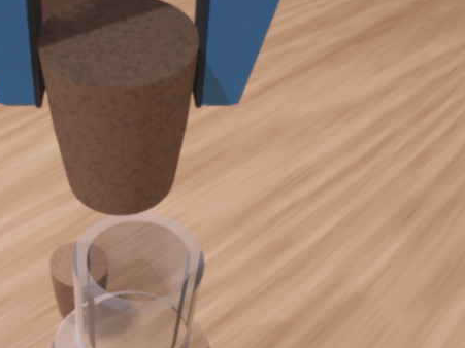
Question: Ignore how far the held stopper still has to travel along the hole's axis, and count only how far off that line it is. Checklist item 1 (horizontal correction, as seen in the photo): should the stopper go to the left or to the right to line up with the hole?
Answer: Right
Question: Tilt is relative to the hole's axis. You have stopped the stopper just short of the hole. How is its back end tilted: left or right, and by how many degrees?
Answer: Left, 2°
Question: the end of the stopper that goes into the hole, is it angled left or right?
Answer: right
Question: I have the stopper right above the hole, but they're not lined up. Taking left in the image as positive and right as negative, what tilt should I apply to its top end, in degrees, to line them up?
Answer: -2°
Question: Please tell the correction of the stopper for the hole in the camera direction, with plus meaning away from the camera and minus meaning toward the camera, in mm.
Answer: +2.6 mm
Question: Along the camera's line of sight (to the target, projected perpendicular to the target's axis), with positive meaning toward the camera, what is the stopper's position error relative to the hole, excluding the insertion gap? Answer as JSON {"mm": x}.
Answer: {"mm": 2.6}
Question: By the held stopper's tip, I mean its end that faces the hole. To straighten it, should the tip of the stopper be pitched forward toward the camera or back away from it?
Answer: The tip should be pitched forward toward the camera.
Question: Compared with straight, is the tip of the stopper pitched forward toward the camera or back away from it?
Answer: The tip is pitched back away from the camera.
